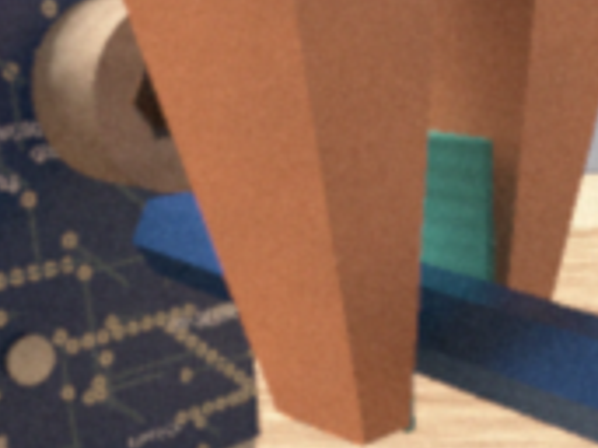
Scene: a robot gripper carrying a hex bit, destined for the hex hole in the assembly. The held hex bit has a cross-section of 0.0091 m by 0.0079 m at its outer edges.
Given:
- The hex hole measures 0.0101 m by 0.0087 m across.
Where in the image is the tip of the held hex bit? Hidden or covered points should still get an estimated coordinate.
(167, 232)

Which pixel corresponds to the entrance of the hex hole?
(177, 97)

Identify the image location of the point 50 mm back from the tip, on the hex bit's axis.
(532, 355)

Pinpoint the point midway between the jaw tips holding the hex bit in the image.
(410, 399)

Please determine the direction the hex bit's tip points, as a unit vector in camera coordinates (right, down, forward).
[-0.70, -0.25, 0.66]

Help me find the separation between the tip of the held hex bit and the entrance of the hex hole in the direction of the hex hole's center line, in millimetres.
4.9 mm

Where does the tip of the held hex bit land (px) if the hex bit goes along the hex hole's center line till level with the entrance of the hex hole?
(140, 225)

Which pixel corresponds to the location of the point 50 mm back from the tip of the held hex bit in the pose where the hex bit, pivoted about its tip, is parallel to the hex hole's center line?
(545, 326)

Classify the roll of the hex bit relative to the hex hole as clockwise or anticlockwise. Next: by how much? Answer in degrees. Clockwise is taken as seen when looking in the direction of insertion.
0°

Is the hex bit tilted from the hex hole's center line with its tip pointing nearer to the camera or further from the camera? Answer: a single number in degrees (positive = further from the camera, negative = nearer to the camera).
1

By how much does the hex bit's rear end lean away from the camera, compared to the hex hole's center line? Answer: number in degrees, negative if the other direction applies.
-1

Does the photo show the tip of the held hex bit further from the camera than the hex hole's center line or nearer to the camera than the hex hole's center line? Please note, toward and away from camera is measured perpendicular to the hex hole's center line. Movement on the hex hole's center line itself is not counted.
nearer

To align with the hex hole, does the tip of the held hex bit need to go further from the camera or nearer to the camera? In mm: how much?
further, 2.2 mm

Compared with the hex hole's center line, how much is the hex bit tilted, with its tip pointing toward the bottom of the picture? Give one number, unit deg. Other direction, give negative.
-3

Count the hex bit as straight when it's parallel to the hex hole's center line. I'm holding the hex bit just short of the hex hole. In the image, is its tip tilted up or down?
Up

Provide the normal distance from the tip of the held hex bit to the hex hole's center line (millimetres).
14.5 mm
